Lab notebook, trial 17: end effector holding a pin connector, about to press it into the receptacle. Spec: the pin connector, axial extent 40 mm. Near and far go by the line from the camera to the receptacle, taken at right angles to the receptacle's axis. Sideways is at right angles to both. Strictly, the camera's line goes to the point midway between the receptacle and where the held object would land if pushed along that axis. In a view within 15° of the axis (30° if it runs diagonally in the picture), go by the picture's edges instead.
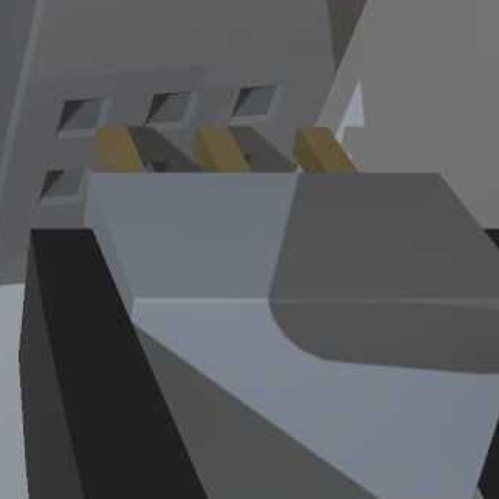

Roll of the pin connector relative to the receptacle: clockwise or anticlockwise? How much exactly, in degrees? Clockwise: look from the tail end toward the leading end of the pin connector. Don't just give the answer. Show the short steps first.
Across its leading end, its midline runs from [90, 182] to [315, 182]
Matched to the receptacle, that would run from [90, 177] to [314, 187]
So it's rolled about 3° anticlockwise
Final answer: Anticlockwise, 3 degrees
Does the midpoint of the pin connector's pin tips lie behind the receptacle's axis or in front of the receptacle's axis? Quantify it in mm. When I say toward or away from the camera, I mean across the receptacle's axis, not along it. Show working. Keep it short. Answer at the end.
Leading end at [203, 182], receptacle at [160, 146]
Gap along the axis ≈ 11.7 mm
Pushed straight in, it lands at [165, 119]
Its miss has a component of 20.9 px toward the viewer
Scale that way ≈ 5.09 px/mm
Offset = 20.9 / 5.09 = 4.1 mm
Final answer: In front, 4.1 mm
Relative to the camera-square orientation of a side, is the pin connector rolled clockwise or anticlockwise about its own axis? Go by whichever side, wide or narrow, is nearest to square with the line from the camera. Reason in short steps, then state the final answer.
Across its leading end, its midline runs from [90, 182] to [315, 182]
Square to the camera, that would run from [98, 227] to [311, 134]
So it's rolled about 29° clockwise
Final answer: Clockwise
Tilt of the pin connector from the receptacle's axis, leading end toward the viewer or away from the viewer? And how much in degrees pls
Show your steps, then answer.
Leading end at [203, 182]
30 mm back along its center line: [279, 338]
If it were straight, that would be at [320, 377]
The difference has a component of 42.9 px toward the viewer
At about 5.16 px/mm, that's 42.9 / 5.16 = 8.3 mm
Its tail end leans asin(8.3 / 30) = 16° that way, so its leading end points away from the viewer
Final answer: Away, 16 degrees
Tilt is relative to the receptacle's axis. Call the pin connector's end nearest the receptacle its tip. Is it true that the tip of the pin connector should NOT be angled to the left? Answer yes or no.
no
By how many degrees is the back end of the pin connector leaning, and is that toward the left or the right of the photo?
3°, toward the left.
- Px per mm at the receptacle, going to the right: 7.8
